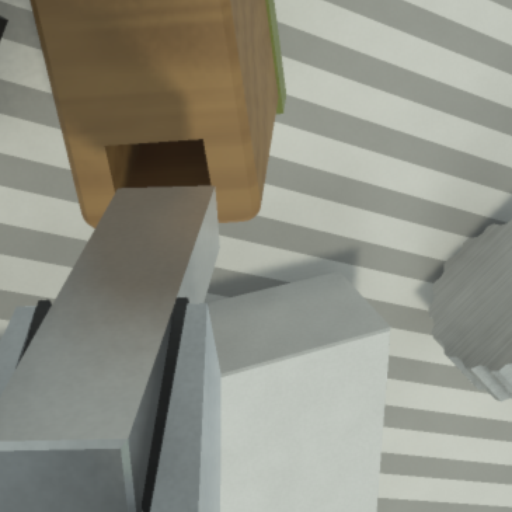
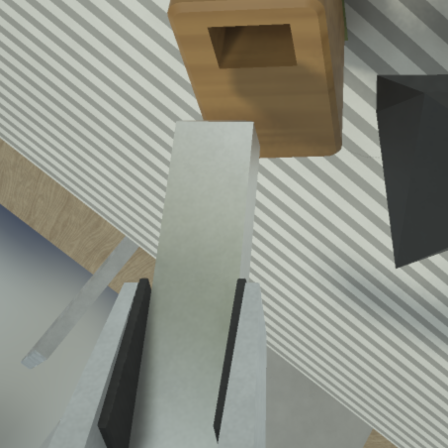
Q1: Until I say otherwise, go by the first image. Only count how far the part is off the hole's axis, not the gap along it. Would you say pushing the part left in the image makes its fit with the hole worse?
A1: No
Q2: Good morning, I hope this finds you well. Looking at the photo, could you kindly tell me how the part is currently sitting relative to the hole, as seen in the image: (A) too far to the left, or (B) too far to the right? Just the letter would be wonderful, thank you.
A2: B
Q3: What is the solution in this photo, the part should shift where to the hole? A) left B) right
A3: A
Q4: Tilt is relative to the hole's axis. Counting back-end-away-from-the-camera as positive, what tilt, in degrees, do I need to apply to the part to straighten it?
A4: 9.5 degrees
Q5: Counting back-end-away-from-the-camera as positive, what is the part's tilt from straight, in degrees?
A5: -9.5 degrees
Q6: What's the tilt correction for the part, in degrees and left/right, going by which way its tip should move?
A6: 3.0° left
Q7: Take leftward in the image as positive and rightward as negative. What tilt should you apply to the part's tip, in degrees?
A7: 3.0°
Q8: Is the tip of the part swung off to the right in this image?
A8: Yes.
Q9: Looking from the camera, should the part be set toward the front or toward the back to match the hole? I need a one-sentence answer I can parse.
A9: It should be set toward the back.
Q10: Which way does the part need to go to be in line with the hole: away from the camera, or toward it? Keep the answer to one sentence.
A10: It needs to go away from the camera.
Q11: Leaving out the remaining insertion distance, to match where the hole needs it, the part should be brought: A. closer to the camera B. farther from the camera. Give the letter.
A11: B
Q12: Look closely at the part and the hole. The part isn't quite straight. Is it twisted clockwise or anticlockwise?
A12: clockwise
